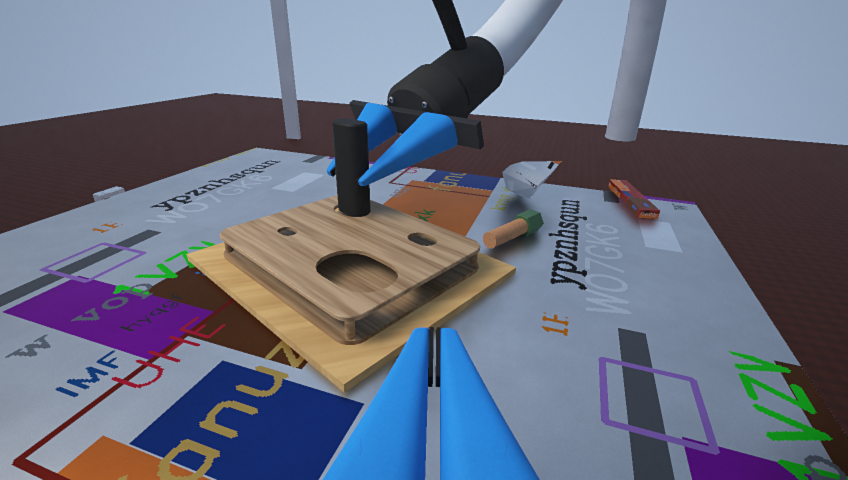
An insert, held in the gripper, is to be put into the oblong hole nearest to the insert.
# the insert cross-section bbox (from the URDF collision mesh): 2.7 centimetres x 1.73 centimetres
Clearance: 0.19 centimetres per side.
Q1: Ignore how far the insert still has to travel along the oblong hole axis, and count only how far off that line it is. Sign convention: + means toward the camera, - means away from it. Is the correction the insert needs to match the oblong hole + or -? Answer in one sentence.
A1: The correction is -.
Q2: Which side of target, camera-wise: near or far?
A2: Near.
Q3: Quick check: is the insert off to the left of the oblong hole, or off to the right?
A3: It's off to the right.
